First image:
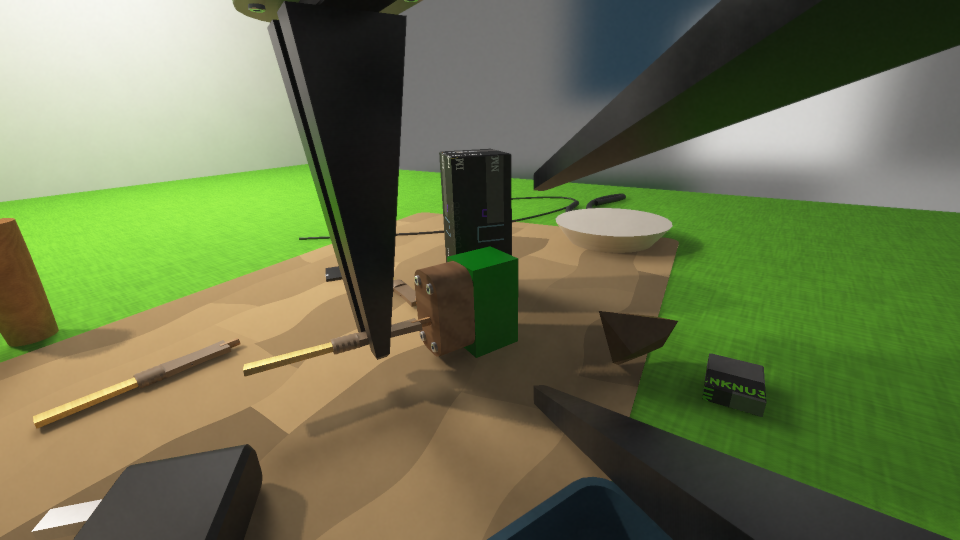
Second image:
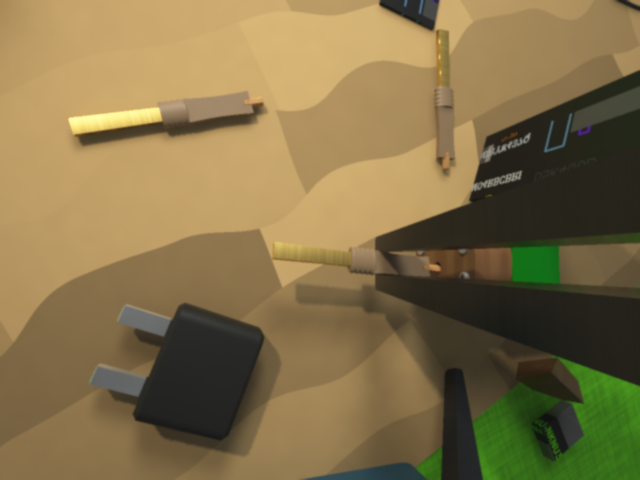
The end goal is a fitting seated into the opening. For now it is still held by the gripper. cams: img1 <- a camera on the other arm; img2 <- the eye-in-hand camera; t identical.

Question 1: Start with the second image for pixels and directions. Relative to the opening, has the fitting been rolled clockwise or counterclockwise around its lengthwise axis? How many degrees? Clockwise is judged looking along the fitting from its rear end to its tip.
Can't tell exactly from this view: somewhere between 16° clockwise and 15° counterclockwise. I'd look again from closer, or from another side.
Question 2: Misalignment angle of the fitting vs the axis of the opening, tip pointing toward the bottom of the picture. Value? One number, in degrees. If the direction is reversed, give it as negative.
5
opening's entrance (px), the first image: (429, 320)
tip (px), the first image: (430, 320)
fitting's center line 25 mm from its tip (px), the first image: (374, 335)
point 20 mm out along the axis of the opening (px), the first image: (387, 334)
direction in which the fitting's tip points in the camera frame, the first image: [0.89, -0.19, 0.42]
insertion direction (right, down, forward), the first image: [0.84, -0.22, 0.50]
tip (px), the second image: (438, 269)
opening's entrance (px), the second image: (437, 266)
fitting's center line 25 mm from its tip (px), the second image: (387, 263)
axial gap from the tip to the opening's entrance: 0.3 mm
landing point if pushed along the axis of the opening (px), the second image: (438, 269)
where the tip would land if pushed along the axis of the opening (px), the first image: (430, 320)
